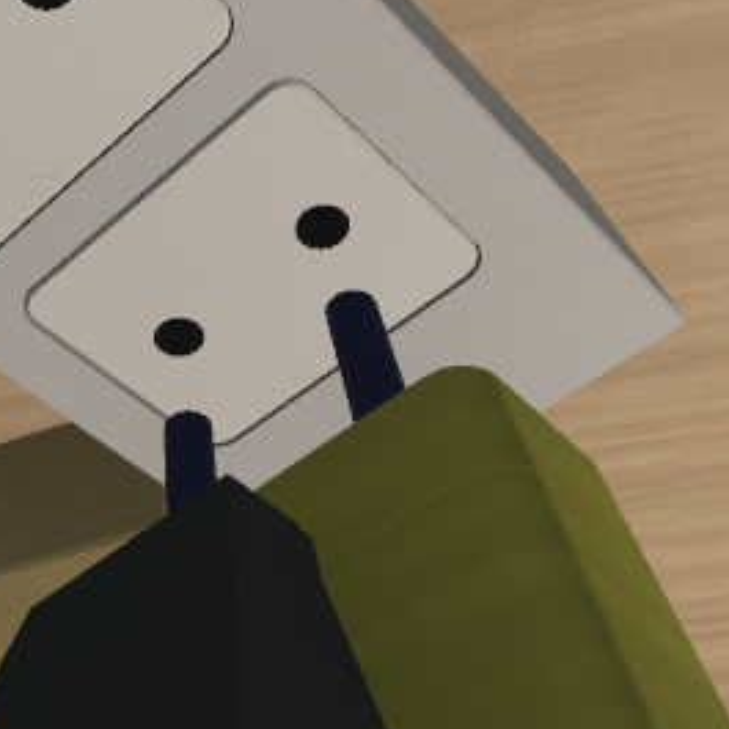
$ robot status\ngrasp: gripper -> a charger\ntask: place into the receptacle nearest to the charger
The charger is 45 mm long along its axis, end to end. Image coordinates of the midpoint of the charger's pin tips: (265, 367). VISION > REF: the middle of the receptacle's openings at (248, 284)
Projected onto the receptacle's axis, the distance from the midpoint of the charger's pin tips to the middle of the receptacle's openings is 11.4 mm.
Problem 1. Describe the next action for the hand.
It's lined up and straight, so slide it straight in.
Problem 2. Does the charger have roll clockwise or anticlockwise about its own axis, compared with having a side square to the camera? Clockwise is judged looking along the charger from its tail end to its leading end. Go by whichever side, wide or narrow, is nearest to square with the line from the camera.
Anticlockwise
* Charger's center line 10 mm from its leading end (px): (280, 458)
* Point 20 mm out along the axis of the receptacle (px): (274, 443)
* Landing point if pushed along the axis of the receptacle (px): (251, 284)
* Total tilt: 0.1 deg
